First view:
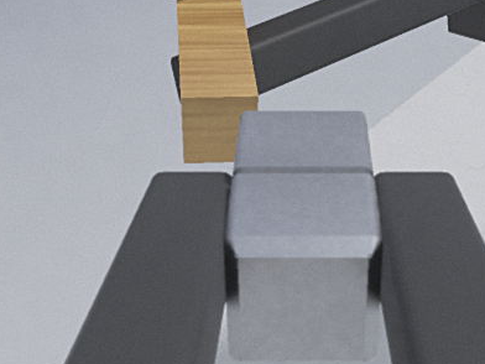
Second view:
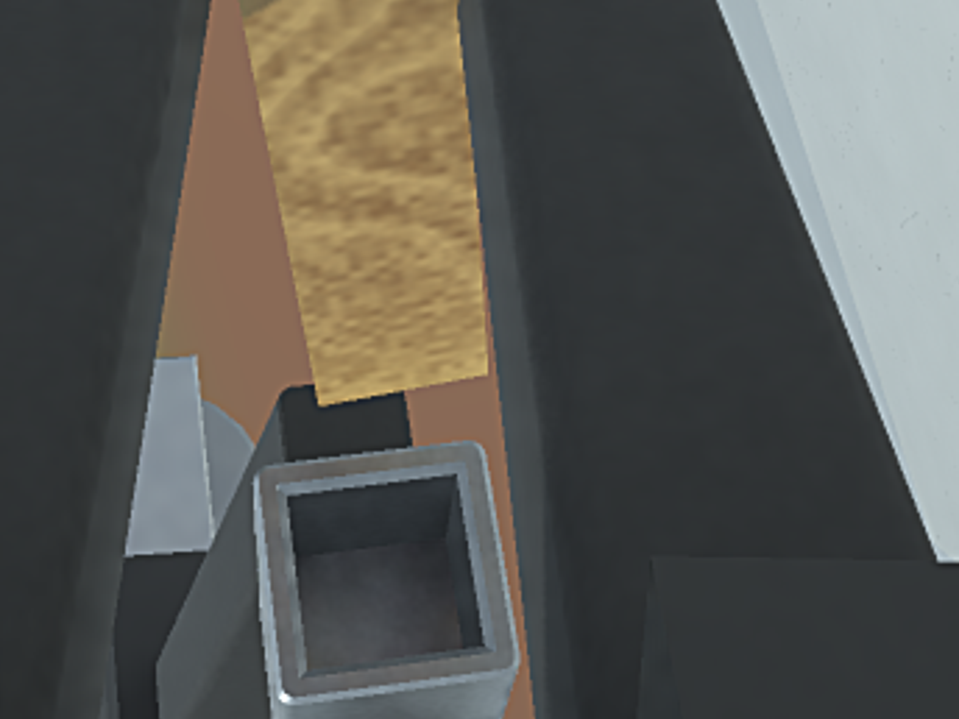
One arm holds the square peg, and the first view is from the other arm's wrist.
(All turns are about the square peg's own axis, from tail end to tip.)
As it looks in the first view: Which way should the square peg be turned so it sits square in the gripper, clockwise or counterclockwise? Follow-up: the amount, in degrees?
10 degrees counterclockwise

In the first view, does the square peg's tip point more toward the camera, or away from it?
toward

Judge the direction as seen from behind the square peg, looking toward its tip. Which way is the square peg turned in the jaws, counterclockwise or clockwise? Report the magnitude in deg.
10 degrees counterclockwise

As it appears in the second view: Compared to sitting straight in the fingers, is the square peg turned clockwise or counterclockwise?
counterclockwise

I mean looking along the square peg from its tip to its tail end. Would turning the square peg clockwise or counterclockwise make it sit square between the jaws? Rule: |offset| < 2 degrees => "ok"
counterclockwise
